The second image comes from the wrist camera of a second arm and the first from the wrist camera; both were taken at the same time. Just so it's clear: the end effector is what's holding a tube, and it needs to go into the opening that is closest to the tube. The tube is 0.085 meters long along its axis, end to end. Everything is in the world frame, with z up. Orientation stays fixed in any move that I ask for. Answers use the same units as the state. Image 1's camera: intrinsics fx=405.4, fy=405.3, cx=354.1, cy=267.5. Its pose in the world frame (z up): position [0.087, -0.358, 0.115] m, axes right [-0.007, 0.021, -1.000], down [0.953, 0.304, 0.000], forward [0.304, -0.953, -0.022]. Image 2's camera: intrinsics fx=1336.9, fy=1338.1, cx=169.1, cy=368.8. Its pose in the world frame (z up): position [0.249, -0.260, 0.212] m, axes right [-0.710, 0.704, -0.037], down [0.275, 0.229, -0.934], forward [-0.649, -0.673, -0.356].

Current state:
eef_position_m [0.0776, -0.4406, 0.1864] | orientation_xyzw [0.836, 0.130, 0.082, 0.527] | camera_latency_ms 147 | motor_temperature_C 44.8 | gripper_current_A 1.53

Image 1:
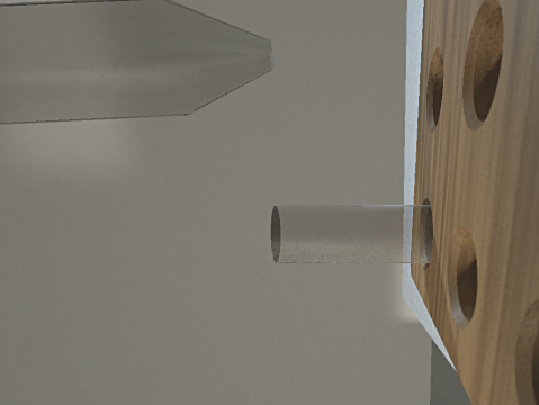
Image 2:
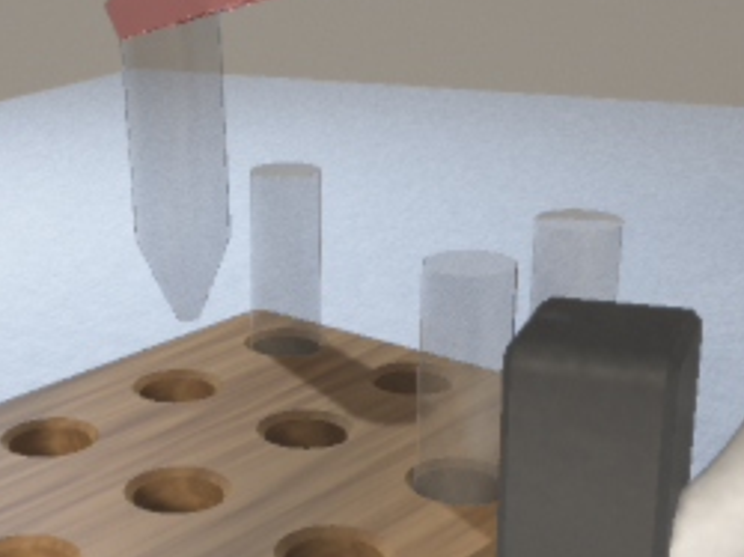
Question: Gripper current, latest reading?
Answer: 1.53 A
